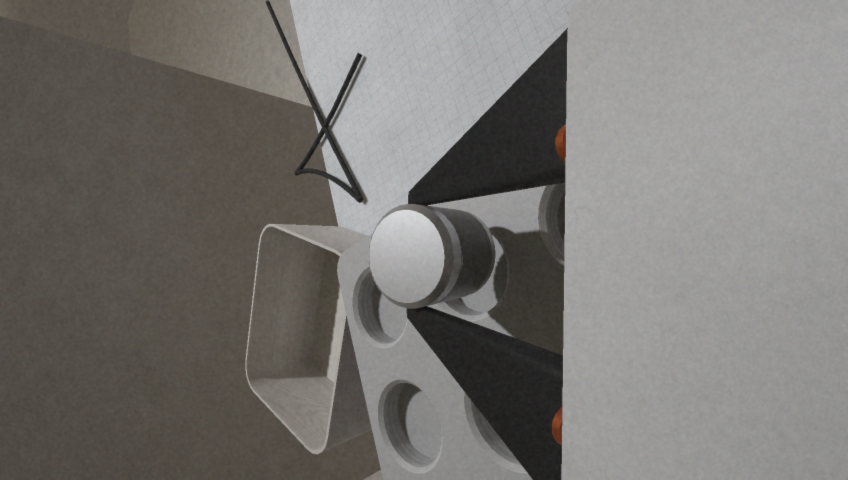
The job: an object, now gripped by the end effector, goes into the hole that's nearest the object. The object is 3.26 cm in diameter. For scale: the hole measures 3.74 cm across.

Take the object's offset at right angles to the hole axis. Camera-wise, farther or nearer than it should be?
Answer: Nearer

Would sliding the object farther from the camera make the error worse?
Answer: No

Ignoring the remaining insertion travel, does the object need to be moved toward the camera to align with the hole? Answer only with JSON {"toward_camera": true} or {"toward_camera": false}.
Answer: {"toward_camera": false}

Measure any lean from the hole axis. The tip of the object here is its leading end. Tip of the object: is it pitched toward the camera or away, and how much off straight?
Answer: Away, 8°

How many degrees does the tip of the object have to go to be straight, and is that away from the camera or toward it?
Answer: 8°, toward the camera

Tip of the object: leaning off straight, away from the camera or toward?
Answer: Away

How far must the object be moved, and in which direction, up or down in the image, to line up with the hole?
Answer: 6.8 mm down
